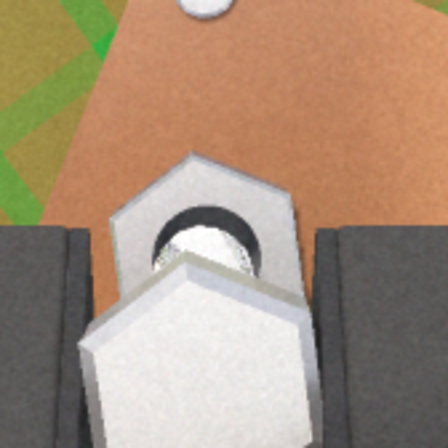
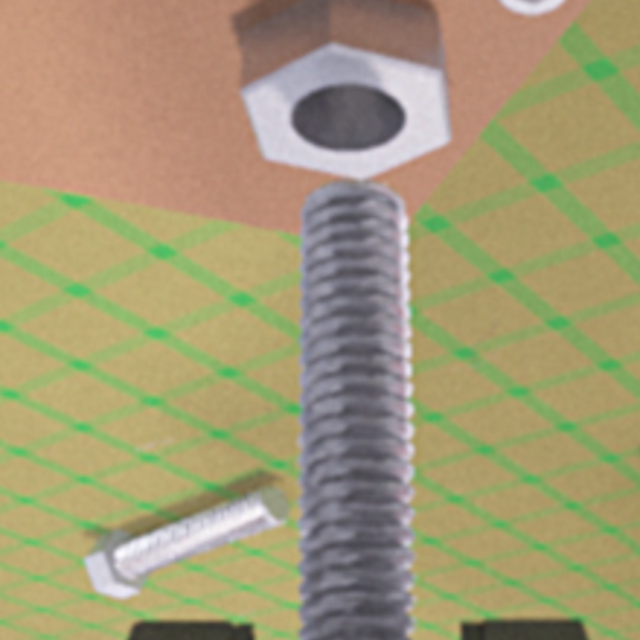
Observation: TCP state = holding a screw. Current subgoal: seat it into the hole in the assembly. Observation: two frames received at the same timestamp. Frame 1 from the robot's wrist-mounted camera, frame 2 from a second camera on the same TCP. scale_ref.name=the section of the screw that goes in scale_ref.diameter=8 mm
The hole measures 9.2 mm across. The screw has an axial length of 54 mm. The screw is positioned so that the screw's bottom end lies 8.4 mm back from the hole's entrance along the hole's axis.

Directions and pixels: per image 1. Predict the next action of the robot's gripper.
It's lined up and straight, so guide it straight in.
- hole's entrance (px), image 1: (206, 259)
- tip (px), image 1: (203, 274)
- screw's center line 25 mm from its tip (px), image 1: (203, 318)
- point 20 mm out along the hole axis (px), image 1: (207, 289)
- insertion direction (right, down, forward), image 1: [0.00, -0.14, 0.99]
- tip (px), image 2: (353, 205)
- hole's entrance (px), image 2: (348, 119)
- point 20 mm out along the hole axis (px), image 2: (350, 342)
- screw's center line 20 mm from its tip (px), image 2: (355, 447)
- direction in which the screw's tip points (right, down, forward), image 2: [0.00, -0.95, 0.33]
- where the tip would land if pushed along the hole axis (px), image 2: (352, 117)
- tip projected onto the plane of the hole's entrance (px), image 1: (203, 262)

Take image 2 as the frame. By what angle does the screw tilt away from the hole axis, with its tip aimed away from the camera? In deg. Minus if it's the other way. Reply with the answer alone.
0
